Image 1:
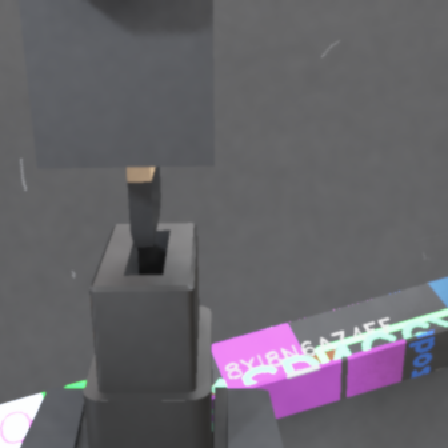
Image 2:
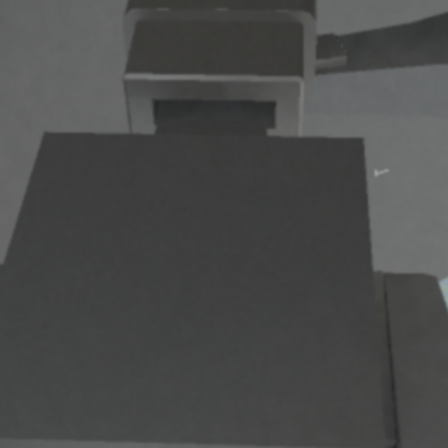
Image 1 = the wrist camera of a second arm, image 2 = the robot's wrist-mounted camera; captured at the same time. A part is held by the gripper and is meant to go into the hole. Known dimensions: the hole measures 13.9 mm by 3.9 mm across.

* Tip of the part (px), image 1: x=147, y=230
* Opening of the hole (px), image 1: x=148, y=251
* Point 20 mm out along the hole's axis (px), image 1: x=138, y=50
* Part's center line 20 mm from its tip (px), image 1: x=137, y=24
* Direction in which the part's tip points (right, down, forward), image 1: [0.02, 0.91, 0.42]
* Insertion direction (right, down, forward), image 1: [0.02, 0.91, 0.42]
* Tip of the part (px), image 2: x=212, y=126
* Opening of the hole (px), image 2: x=214, y=113
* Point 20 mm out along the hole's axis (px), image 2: x=200, y=238
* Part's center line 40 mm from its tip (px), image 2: x=179, y=430
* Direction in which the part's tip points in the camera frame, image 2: [0.04, -0.71, 0.70]
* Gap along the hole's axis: 2 mm
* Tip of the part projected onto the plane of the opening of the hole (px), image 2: x=214, y=113
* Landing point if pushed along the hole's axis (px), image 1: x=148, y=251
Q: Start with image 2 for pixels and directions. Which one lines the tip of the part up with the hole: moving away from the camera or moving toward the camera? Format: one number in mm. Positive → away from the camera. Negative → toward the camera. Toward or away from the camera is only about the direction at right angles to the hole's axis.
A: 0
